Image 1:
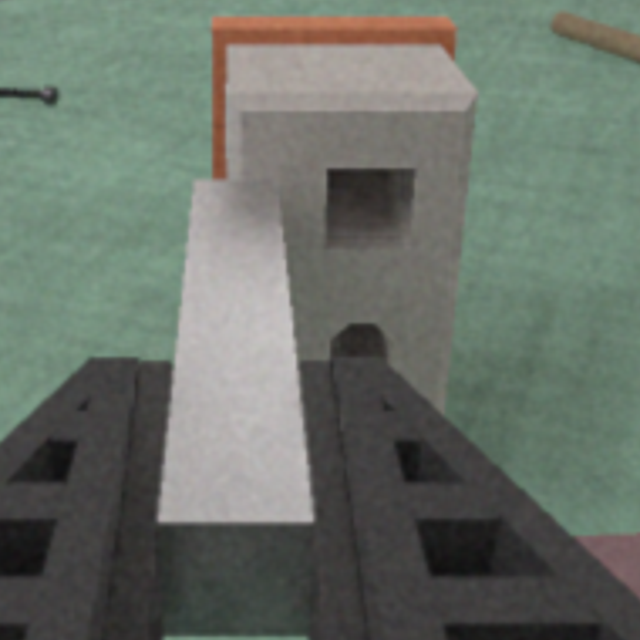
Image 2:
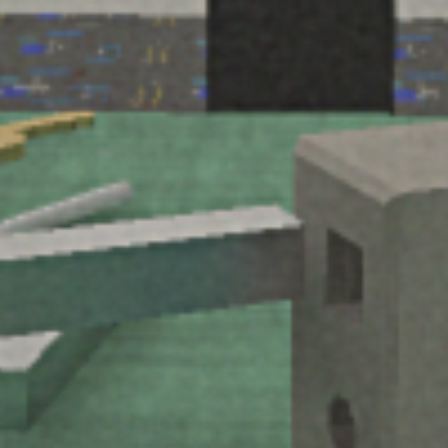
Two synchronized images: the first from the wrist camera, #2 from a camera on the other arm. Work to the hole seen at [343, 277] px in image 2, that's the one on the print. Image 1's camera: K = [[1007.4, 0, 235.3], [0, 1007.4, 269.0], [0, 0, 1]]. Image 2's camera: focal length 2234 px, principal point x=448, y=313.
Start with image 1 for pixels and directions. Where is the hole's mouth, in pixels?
x=369, y=209
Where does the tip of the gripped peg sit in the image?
x=235, y=218
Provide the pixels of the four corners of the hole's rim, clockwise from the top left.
x=327, y=168, x=415, y=168, x=409, y=249, x=324, y=249
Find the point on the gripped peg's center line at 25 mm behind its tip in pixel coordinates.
x=235, y=324
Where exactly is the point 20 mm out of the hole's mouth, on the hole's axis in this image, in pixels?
x=394, y=288
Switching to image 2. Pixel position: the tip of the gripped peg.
x=289, y=250
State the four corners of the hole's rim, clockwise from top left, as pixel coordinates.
x=326, y=225, x=363, y=248, x=361, y=330, x=325, y=305
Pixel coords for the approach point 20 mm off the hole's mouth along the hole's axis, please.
x=182, y=298
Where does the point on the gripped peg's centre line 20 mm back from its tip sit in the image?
x=133, y=270
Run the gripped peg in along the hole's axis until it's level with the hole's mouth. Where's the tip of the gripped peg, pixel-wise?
x=290, y=250
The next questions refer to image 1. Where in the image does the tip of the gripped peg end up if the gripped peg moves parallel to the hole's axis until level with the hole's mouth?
x=235, y=217
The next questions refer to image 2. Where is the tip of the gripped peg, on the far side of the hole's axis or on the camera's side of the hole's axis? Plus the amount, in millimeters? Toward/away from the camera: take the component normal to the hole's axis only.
14.6 mm to the far side
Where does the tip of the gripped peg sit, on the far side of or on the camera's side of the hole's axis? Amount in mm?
14.6 mm to the far side
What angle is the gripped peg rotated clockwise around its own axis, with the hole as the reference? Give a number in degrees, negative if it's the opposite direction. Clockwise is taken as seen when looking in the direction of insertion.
0
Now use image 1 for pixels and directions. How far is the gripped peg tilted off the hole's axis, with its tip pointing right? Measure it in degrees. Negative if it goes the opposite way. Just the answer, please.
0
